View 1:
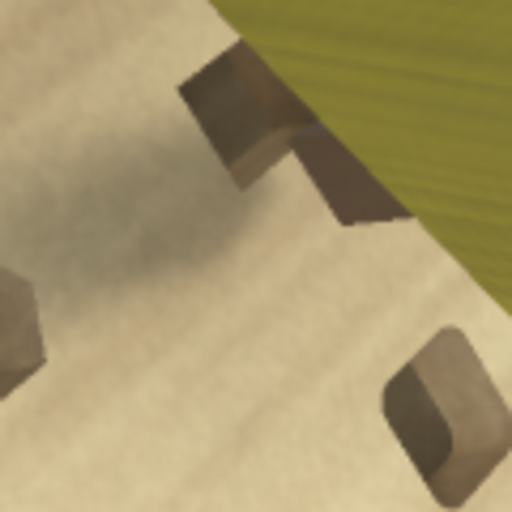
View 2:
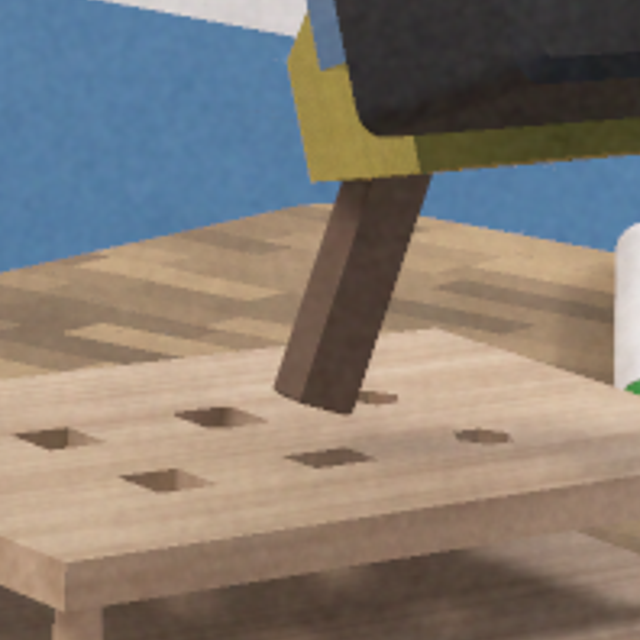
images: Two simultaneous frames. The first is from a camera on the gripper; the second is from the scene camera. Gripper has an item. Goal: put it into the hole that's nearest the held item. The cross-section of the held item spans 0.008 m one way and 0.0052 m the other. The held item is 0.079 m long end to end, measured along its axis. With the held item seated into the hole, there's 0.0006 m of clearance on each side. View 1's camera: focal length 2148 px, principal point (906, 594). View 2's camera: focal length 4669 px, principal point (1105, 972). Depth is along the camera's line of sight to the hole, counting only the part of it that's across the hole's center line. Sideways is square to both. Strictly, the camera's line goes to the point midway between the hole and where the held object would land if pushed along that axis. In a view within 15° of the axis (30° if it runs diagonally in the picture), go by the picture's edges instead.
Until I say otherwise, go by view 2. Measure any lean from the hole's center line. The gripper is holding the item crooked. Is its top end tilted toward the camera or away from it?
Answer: away
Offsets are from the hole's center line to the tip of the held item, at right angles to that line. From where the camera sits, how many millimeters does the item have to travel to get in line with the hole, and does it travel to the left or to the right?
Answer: 2.3 mm, to the right
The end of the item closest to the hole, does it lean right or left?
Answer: It leans left.
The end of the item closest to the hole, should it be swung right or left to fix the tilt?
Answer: It should be swung right.
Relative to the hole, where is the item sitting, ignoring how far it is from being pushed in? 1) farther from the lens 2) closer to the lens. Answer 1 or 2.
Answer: 1
